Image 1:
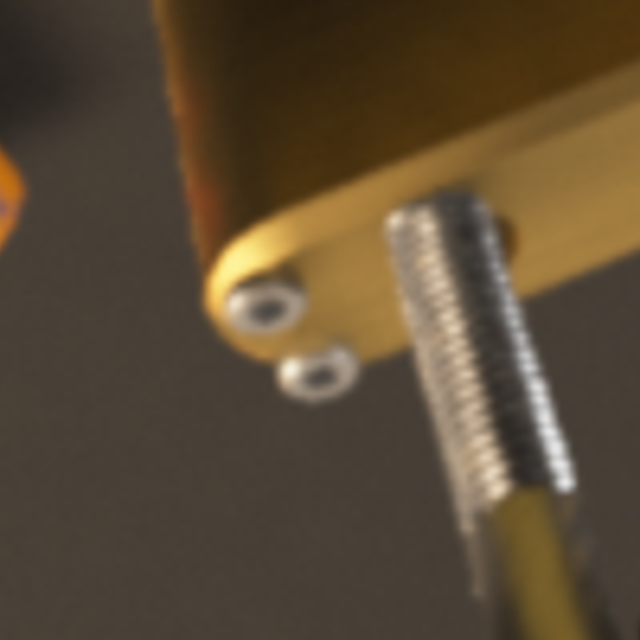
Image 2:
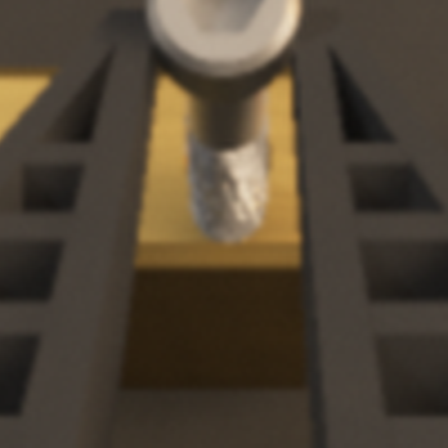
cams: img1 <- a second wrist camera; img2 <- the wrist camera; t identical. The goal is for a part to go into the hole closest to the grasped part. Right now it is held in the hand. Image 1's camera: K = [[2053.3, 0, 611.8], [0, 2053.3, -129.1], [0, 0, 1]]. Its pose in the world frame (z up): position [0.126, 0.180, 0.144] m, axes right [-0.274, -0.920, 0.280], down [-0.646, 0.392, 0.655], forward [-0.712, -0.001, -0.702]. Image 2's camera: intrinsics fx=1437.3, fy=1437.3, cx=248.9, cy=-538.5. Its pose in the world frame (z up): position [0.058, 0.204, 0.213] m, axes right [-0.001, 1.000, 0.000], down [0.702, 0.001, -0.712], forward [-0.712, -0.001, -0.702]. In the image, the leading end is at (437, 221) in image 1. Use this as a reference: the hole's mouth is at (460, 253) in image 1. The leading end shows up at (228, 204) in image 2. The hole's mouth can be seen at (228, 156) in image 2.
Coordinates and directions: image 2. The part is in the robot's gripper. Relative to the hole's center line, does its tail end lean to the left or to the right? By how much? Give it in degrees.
0°
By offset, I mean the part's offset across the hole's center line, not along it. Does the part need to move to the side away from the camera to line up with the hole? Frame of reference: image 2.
Yes
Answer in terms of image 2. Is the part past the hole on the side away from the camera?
No
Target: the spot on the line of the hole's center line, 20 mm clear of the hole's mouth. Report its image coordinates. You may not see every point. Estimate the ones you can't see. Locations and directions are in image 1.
(526, 481)
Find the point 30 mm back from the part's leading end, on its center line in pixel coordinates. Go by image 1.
(541, 586)
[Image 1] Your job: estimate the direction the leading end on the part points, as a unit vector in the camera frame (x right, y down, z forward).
[-0.28, -0.66, 0.70]
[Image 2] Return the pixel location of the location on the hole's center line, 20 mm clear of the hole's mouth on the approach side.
(225, 80)
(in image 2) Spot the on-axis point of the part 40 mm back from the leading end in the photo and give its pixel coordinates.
(224, 41)
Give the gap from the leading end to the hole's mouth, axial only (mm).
0 mm
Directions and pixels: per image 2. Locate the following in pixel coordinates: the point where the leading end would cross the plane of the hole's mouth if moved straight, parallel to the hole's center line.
(228, 205)
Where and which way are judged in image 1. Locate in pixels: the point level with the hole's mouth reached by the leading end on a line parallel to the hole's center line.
(437, 220)
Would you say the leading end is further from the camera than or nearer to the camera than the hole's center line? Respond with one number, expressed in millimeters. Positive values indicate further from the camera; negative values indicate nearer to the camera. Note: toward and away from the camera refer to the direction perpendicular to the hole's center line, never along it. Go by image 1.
-5
